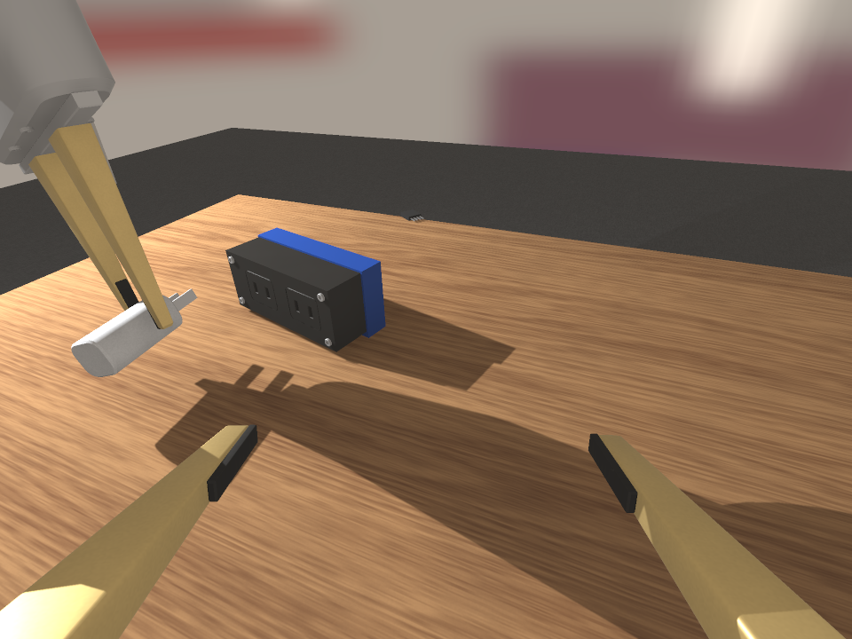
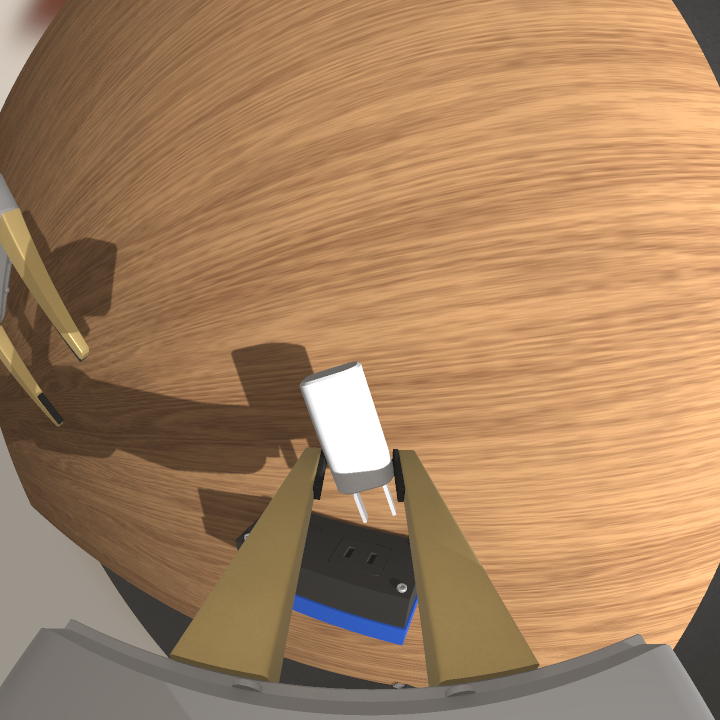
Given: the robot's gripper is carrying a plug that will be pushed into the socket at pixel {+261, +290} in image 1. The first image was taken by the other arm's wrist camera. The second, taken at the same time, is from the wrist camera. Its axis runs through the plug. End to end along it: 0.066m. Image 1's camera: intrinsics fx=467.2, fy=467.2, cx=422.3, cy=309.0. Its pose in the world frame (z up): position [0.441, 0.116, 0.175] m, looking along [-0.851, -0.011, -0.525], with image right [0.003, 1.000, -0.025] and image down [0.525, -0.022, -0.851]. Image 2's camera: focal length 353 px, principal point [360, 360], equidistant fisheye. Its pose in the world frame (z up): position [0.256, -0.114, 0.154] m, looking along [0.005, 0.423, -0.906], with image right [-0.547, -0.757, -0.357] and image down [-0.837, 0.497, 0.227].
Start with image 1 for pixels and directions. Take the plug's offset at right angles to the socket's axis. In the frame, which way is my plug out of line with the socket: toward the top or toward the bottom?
top
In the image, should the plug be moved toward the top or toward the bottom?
Bottom
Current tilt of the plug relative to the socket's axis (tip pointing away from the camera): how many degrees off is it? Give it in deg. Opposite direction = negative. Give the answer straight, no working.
+17.9
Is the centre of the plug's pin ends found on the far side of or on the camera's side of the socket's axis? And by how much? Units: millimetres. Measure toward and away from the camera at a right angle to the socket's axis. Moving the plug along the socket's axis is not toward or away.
far side, 5.1 mm
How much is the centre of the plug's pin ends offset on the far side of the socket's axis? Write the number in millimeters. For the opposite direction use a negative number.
+5.1
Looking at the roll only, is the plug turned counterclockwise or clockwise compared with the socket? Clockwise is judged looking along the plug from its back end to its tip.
counterclockwise
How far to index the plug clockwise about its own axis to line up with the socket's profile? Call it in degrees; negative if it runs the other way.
+20.2
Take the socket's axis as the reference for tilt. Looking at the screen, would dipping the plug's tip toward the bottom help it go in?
Yes
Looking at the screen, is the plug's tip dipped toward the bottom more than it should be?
No
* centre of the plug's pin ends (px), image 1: [186, 295]
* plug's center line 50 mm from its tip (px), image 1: [119, 342]
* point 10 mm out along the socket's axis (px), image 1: [248, 296]
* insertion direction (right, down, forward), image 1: [0.60, -0.43, 0.67]
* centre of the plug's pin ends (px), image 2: [380, 515]
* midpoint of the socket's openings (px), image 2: [360, 555]
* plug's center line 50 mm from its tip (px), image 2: [342, 410]
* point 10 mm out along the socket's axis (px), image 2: [360, 542]
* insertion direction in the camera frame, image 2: [-0.02, 0.97, 0.25]
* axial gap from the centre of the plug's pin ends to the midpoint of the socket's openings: 41.6 mm
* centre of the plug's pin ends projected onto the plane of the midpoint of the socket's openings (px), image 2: [375, 577]
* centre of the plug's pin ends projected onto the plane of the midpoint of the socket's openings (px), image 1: [246, 269]
